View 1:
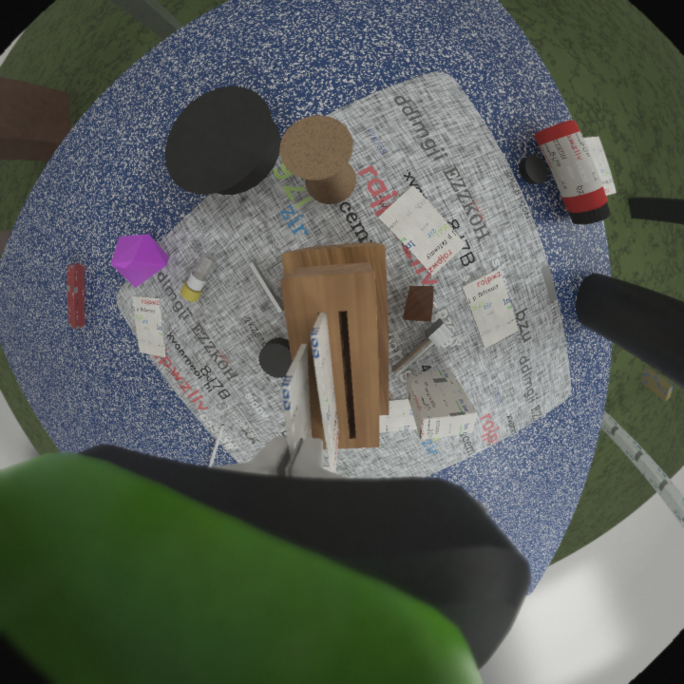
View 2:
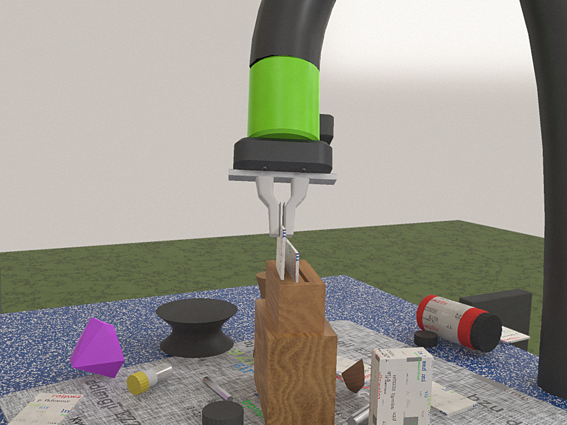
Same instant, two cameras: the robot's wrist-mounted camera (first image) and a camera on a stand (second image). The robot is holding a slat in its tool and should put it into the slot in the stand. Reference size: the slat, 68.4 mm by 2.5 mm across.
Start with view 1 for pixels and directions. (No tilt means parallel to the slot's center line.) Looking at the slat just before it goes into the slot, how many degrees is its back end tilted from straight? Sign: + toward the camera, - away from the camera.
+5°

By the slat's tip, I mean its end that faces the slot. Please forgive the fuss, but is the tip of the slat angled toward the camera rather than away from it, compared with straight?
No

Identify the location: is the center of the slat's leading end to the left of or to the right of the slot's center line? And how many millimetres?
Left, 17.1 mm

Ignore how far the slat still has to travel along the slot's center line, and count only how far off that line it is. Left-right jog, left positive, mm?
-17.1 mm

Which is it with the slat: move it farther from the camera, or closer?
Move it closer to the camera, 17.3 mm.

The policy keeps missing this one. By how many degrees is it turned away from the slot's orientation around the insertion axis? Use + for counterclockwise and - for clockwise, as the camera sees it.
-4°
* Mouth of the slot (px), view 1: (348, 383)
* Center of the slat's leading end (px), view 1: (307, 410)
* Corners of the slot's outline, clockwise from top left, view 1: (338, 311), (346, 310), (356, 438), (349, 438)
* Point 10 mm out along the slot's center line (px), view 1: (347, 394)
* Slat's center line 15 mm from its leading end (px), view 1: (303, 427)
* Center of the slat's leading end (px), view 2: (279, 273)
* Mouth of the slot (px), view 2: (300, 272)
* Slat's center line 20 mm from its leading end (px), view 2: (280, 250)
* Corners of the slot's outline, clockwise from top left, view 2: (291, 263), (295, 263), (309, 282), (305, 282)
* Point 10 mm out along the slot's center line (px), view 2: (300, 261)
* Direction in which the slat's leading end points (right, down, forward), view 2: [-0.04, 1.00, 0.07]
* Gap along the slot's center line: 2.9 mm
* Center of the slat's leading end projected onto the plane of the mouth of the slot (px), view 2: (279, 276)
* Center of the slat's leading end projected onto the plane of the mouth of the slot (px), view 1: (308, 406)

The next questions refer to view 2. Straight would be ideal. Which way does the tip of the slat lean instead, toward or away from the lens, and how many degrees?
Toward the lens, 5°

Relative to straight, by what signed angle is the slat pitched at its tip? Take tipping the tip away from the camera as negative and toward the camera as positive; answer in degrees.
+5°
